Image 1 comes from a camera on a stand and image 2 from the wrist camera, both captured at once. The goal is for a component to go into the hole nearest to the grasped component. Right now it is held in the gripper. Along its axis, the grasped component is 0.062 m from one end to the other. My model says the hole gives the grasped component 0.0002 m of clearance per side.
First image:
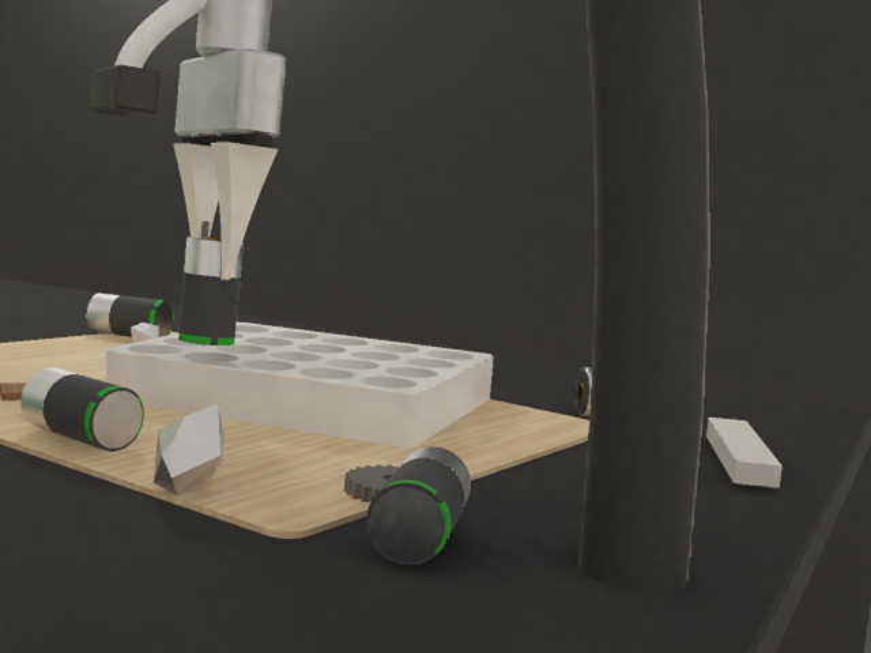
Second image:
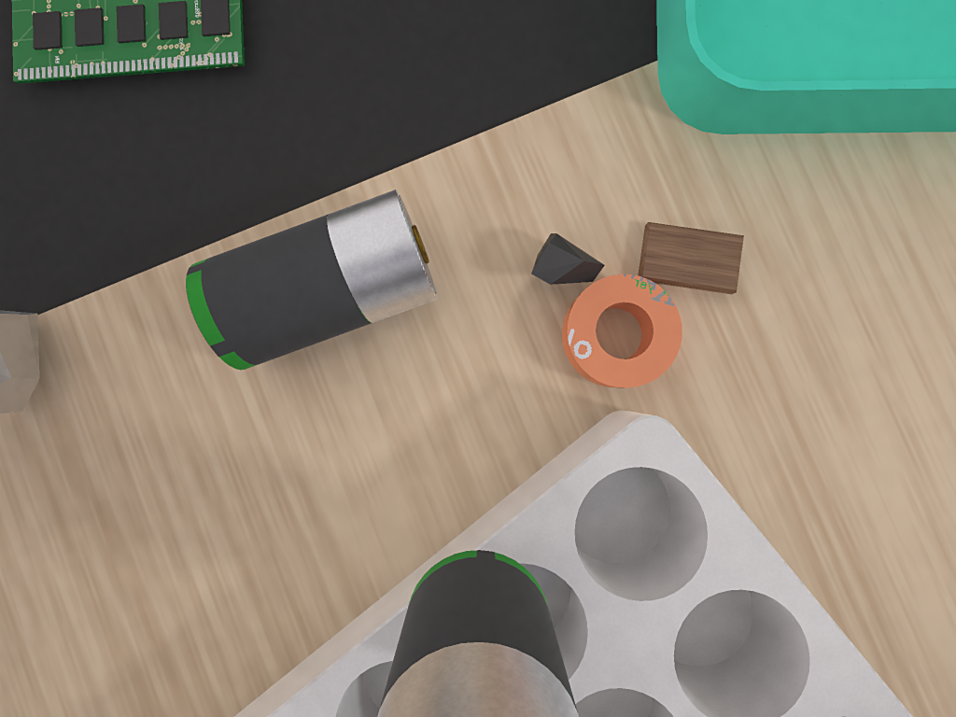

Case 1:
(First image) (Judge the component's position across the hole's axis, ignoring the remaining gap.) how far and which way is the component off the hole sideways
2.9 mm left
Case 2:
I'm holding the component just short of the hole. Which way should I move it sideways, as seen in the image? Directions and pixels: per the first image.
Right.
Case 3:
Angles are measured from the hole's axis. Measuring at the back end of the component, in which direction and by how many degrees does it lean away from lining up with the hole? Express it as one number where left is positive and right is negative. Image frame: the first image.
-2°
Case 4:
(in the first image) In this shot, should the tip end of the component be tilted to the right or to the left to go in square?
It should be tilted to the right.
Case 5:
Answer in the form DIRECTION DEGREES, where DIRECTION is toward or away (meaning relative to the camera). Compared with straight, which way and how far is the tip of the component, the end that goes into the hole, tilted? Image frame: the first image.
toward 3
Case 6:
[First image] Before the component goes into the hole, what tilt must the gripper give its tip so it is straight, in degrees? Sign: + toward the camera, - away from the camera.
-3°
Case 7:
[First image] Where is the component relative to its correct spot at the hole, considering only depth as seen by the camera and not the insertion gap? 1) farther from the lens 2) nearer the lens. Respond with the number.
2
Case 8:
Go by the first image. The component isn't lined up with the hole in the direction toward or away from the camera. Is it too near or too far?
Too near
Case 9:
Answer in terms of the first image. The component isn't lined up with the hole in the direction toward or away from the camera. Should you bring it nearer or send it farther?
Farther
